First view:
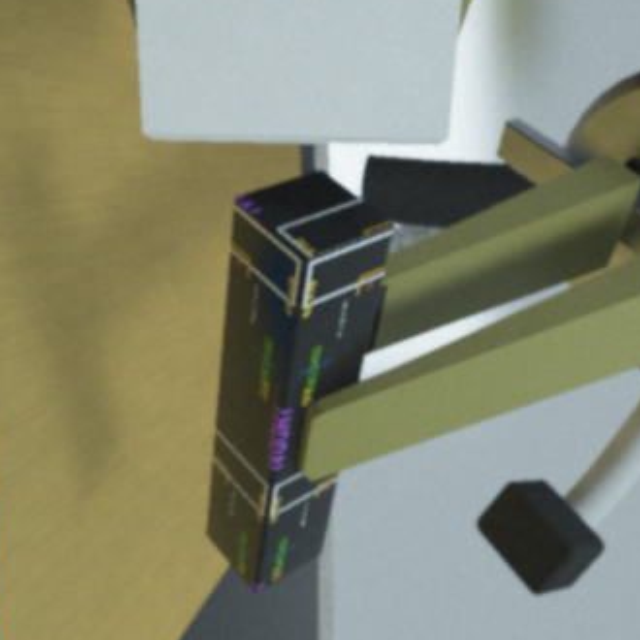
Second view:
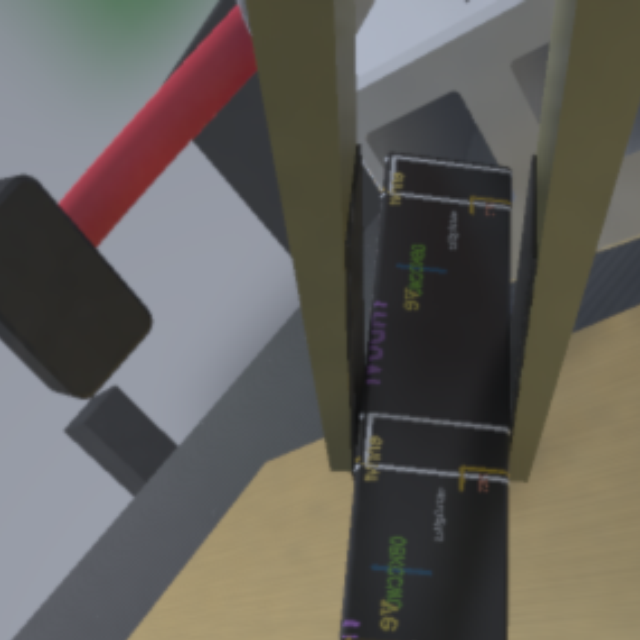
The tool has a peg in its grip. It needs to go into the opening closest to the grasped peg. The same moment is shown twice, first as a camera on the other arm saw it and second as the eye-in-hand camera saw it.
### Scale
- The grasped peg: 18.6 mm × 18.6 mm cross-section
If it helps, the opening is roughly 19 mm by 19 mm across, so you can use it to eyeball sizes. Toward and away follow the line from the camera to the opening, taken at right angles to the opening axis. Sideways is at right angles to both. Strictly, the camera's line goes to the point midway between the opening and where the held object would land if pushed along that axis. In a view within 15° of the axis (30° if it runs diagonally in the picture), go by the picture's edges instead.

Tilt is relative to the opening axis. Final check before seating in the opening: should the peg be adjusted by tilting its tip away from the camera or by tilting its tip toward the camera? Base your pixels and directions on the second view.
It should be adjusted by tilting its tip 10° toward the camera.

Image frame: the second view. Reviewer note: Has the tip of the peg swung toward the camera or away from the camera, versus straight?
The tip has swung 10° away from the camera.

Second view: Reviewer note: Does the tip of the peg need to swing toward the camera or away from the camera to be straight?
The tip needs to swing 10° toward the camera.

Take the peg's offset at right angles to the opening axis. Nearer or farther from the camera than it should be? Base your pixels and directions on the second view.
nearer

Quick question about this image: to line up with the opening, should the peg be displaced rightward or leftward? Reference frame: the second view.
It should be displaced leftward.

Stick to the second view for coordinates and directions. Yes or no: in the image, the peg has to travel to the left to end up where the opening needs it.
Yes

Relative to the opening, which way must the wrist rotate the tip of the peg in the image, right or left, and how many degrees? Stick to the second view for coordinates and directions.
Right, 13 degrees

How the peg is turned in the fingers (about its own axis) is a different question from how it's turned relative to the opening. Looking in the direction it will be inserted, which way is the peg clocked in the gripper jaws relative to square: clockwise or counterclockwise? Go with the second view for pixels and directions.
Clockwise
